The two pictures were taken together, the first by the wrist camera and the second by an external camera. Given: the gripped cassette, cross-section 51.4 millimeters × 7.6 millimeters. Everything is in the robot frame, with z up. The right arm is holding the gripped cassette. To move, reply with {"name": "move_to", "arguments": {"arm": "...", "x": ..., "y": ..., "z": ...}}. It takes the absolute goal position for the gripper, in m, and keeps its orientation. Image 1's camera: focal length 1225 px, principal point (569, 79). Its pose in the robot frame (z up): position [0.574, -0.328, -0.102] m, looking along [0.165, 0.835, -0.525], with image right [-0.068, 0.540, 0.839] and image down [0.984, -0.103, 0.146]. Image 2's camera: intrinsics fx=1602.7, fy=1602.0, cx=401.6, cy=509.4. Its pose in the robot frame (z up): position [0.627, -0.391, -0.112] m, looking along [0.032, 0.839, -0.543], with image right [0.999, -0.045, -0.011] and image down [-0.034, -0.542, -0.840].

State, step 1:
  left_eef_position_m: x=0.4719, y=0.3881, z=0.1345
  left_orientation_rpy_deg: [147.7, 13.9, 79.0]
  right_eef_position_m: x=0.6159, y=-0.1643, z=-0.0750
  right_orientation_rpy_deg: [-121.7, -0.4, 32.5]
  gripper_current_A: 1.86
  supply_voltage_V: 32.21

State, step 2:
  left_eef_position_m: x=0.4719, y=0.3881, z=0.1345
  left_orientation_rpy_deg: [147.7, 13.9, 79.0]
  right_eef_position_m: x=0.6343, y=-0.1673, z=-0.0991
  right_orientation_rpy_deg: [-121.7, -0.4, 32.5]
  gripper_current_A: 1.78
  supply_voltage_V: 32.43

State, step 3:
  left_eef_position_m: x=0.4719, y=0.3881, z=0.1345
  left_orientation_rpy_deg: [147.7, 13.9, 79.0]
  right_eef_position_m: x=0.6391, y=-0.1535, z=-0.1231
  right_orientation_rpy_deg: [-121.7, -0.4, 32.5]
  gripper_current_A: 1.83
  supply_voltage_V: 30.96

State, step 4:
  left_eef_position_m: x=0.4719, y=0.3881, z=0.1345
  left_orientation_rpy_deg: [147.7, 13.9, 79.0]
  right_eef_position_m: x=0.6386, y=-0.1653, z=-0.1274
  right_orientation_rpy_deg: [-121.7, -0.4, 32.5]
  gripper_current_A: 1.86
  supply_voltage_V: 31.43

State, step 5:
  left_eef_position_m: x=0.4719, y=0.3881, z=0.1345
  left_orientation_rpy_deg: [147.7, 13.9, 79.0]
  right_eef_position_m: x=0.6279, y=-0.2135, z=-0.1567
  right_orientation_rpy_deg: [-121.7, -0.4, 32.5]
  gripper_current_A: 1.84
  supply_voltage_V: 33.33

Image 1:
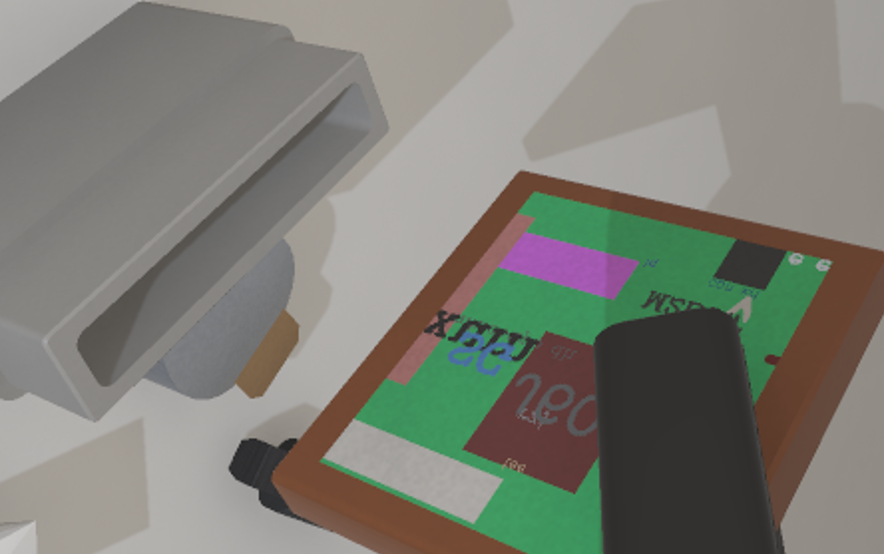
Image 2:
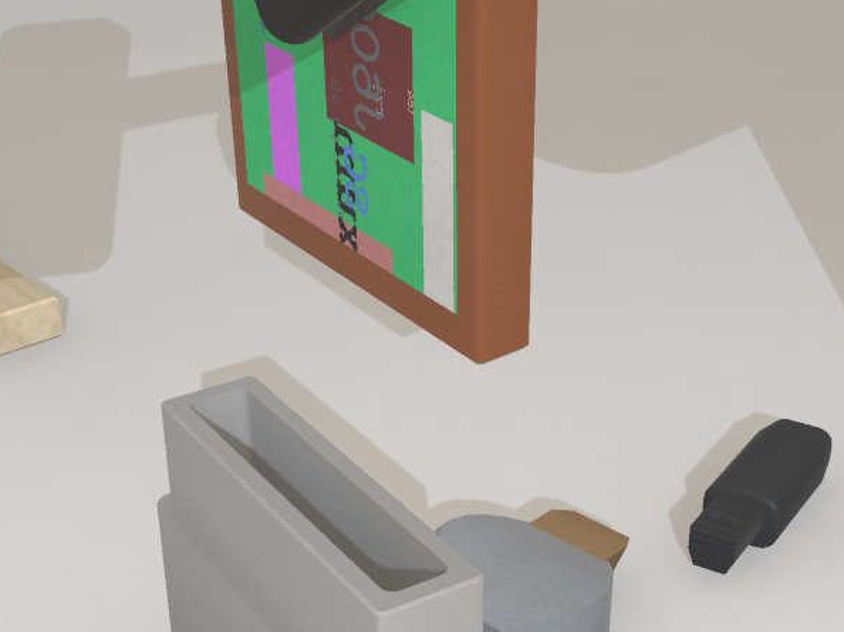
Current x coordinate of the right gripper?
0.6279
